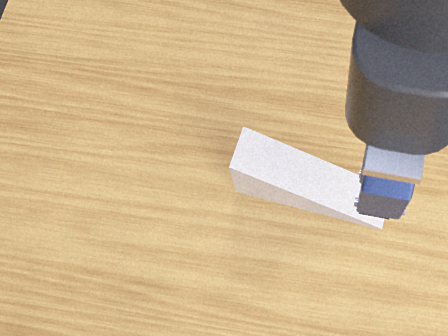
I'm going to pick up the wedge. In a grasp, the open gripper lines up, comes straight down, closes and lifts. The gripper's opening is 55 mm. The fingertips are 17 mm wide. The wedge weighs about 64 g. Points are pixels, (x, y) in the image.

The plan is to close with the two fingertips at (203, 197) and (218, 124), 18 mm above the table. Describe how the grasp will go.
The fingers miss it, and close on air.
